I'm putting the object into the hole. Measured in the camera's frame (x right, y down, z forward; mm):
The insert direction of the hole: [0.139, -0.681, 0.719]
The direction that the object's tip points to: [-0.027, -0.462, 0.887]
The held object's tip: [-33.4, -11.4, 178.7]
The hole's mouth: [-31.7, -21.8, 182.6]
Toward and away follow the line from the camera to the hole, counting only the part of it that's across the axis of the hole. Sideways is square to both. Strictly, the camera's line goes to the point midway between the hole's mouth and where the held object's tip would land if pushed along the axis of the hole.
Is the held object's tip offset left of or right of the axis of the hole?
Right

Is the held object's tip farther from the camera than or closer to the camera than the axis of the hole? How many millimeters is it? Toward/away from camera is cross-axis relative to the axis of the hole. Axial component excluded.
5 mm farther

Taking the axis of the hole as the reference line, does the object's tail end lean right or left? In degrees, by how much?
2° right

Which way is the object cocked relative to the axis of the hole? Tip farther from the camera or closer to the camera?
Farther
